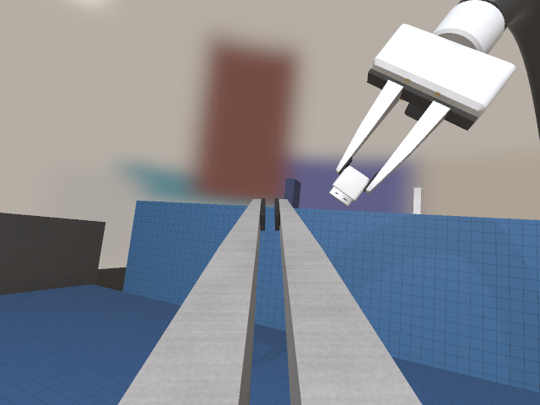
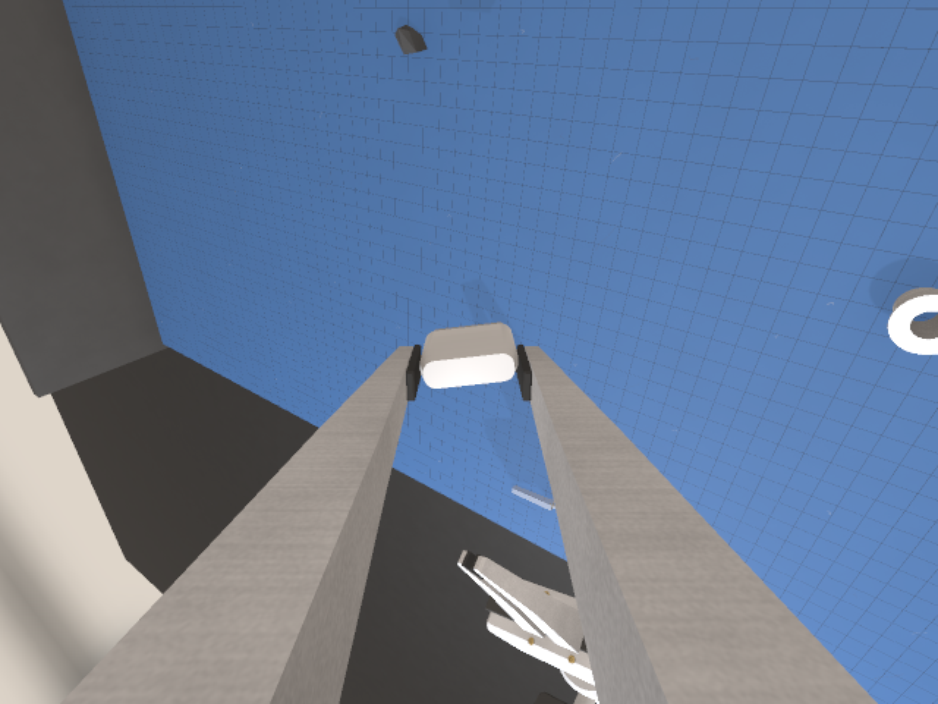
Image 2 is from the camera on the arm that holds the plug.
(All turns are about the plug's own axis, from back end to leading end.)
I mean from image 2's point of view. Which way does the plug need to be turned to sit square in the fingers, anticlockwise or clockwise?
clockwise
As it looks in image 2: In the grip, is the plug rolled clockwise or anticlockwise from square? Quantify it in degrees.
anticlockwise, 7°
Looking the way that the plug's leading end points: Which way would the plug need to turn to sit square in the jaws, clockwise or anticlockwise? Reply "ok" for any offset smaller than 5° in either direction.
clockwise
